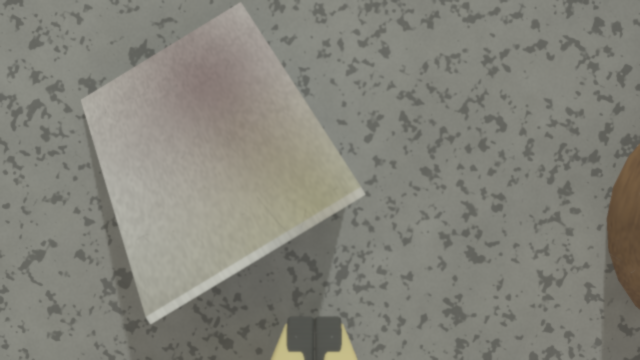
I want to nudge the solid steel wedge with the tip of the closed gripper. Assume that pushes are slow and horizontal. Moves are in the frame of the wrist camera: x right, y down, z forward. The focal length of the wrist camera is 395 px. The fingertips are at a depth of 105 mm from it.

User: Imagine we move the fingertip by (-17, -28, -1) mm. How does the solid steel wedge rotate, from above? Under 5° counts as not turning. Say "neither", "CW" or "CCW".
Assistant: neither
